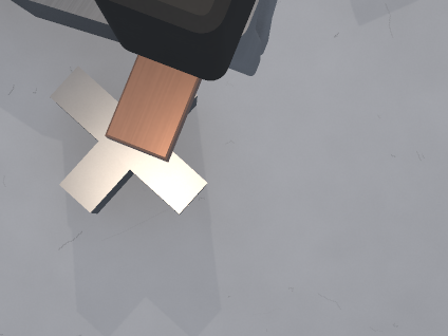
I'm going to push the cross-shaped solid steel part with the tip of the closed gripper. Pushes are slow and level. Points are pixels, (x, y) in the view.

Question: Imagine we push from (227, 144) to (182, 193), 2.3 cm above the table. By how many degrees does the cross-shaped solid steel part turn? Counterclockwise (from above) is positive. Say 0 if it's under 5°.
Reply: -26
